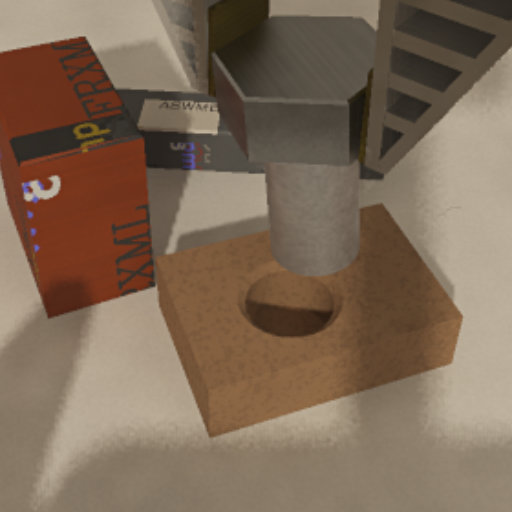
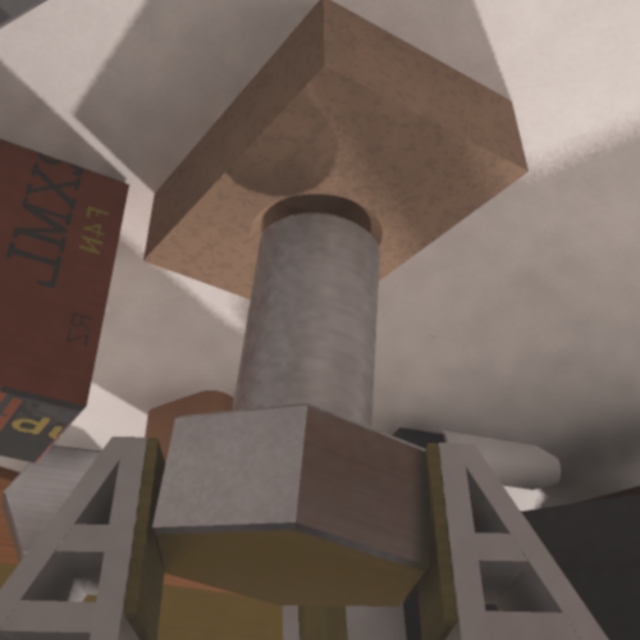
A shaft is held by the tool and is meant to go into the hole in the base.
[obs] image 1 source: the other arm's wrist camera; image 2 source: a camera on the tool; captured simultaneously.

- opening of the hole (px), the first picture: (290, 296)
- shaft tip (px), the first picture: (315, 249)
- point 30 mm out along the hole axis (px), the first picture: (297, 172)
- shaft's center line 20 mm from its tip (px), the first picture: (311, 164)
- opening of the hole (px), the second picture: (315, 235)
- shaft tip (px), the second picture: (320, 244)
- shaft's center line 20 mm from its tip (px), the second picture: (305, 378)
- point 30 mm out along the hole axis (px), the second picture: (317, 428)
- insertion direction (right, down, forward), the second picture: [0.02, -0.74, 0.67]
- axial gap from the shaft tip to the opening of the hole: 6.8 mm
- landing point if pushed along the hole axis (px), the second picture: (319, 205)
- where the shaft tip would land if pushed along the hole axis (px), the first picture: (313, 275)
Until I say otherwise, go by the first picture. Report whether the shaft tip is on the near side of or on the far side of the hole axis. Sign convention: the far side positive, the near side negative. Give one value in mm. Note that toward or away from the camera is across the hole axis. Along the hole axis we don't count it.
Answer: 6.1
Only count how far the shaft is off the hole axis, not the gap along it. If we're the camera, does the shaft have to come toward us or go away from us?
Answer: toward us
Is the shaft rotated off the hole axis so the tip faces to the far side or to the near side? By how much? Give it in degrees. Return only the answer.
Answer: near side, 2°
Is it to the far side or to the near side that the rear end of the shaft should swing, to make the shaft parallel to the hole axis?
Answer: near side
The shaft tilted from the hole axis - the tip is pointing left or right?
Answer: right
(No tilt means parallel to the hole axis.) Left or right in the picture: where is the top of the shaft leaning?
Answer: Left
